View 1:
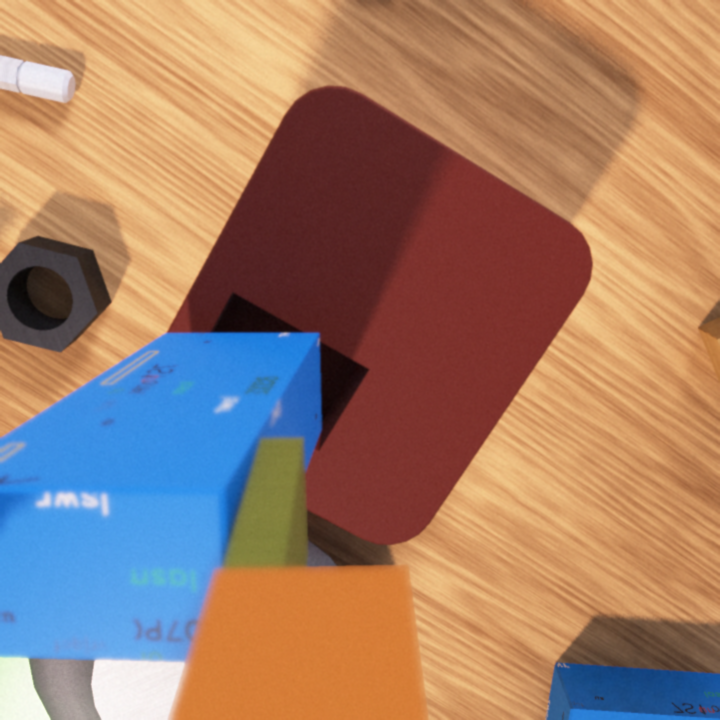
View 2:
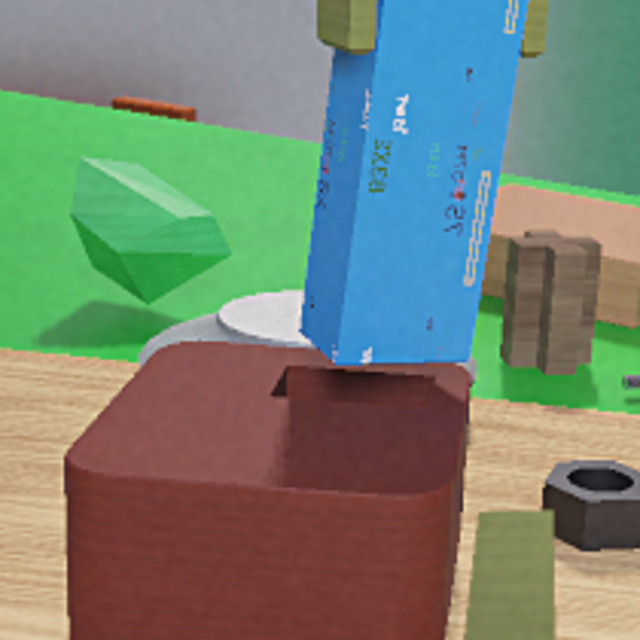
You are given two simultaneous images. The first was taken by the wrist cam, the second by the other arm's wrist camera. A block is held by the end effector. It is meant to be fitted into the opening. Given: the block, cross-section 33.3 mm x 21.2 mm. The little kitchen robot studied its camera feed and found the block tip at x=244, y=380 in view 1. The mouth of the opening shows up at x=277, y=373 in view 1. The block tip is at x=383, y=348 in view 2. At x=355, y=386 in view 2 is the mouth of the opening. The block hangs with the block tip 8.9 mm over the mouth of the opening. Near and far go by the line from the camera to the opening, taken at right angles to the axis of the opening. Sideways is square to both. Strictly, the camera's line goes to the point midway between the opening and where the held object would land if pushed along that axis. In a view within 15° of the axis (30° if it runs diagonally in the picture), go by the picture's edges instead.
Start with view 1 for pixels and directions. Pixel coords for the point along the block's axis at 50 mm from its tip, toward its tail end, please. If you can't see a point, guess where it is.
x=180, y=457
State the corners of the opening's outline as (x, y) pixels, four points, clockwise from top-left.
x=232, y=291, x=369, y=369, x=318, y=451, x=184, y=378
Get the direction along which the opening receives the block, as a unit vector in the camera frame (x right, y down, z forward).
[0.00, -0.27, 0.96]
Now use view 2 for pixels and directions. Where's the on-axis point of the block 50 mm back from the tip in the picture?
x=414, y=133
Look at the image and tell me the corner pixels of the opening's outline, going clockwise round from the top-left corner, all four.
x=287, y=364, x=435, y=376, x=427, y=408, x=269, y=396
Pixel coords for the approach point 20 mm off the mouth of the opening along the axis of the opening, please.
x=358, y=302
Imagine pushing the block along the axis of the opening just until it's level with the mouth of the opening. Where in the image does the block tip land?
x=382, y=385
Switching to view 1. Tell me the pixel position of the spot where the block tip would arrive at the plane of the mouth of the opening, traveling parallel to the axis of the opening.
x=249, y=369
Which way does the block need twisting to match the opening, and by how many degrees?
Clockwise, 31.4°
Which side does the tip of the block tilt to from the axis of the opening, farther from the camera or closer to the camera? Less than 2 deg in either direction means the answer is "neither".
neither
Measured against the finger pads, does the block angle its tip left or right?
right
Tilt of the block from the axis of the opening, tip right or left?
right
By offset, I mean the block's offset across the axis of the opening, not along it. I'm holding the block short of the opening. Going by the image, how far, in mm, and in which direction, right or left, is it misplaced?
6.2 mm, left
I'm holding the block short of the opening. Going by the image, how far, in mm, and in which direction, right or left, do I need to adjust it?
6.2 mm, right
